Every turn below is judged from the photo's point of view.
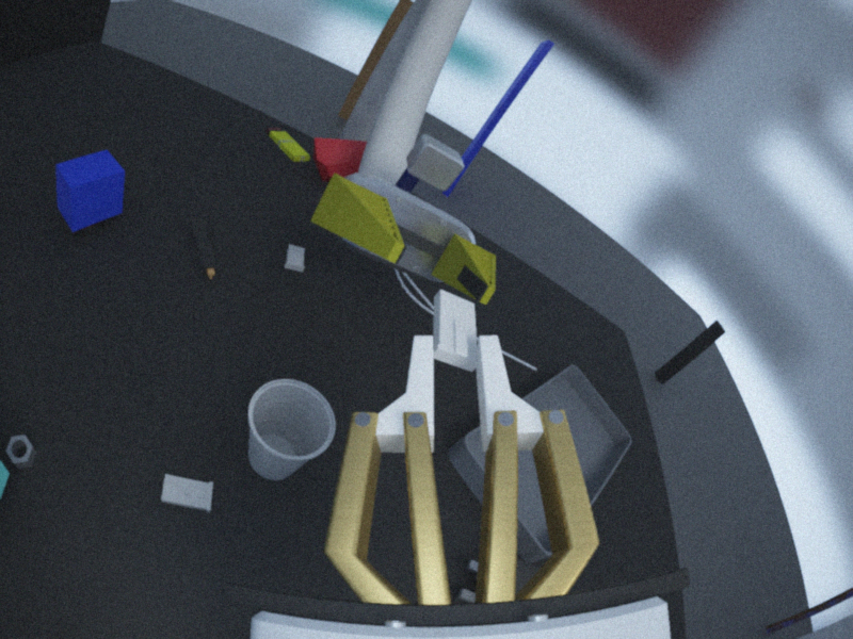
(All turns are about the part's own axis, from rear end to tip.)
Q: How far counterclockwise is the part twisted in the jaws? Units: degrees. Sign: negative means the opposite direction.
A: -29
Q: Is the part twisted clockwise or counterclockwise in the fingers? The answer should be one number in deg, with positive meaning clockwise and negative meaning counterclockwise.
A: +29
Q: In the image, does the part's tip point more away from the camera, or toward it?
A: away
